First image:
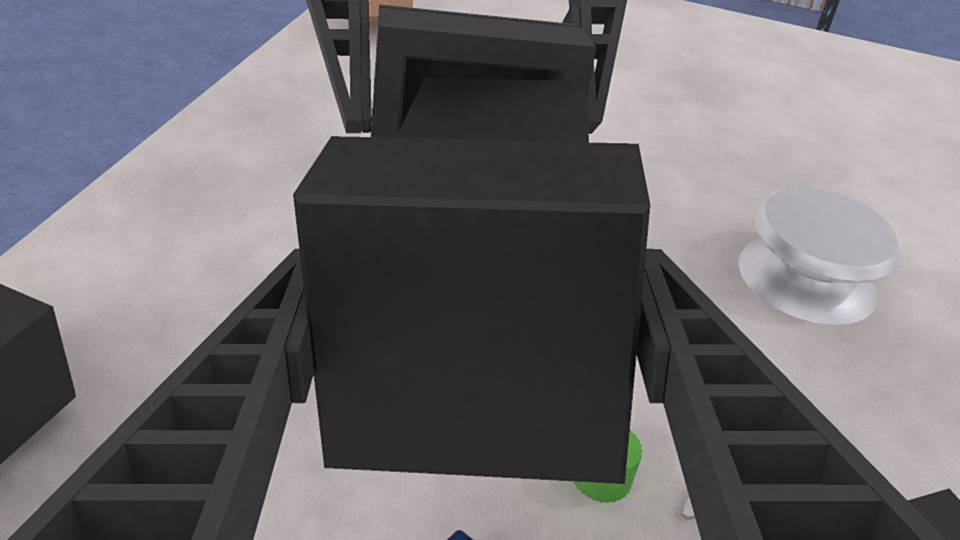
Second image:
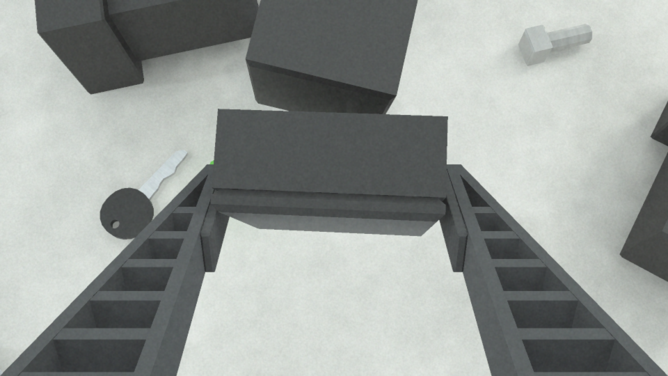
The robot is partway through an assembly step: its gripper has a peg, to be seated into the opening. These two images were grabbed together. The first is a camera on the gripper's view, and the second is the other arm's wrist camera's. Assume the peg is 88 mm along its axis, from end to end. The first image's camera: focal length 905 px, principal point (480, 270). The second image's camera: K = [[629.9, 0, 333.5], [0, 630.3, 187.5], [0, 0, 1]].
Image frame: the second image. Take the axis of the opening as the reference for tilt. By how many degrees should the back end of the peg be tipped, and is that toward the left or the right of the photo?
10°, toward the left.
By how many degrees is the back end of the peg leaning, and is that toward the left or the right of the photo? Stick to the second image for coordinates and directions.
10°, toward the right.
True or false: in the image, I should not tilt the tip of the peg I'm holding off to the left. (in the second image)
True
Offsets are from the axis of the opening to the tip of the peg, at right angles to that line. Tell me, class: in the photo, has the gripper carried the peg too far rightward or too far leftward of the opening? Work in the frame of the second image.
It has carried it too far leftward.
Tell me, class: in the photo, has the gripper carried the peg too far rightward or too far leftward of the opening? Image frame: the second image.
It has carried it too far leftward.
